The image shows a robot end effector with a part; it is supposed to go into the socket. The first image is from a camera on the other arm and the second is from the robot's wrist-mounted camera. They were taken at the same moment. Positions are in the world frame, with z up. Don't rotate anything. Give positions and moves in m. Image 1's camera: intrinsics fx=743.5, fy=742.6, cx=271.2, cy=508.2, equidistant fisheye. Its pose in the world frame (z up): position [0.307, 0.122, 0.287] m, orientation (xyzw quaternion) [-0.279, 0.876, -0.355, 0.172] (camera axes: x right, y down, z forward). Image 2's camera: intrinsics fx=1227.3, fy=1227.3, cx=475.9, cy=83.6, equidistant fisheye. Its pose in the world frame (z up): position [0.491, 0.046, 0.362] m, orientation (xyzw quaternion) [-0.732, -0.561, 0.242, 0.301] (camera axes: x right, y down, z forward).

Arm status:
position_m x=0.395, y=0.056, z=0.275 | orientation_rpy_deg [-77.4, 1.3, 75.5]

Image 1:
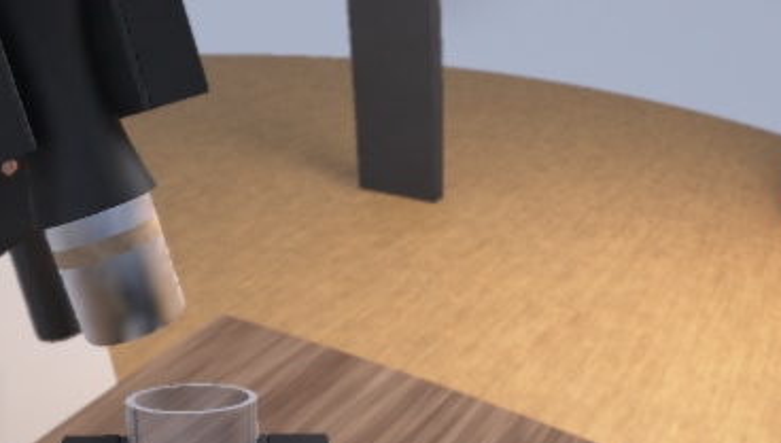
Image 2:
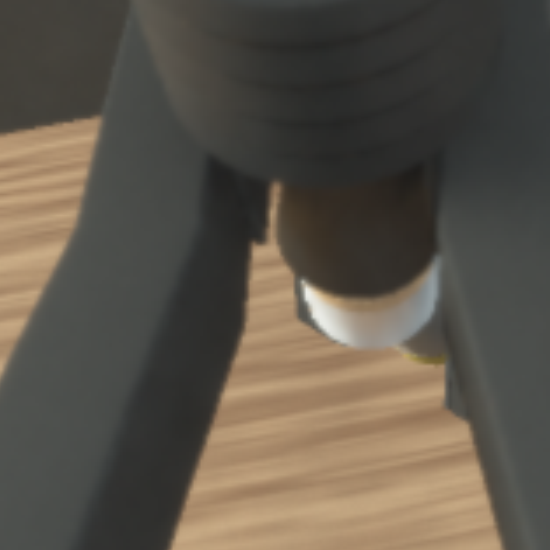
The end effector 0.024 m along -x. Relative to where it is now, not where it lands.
x=-0.024, y=0.000, z=0.000
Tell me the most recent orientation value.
[-77.4, 1.3, 75.5]
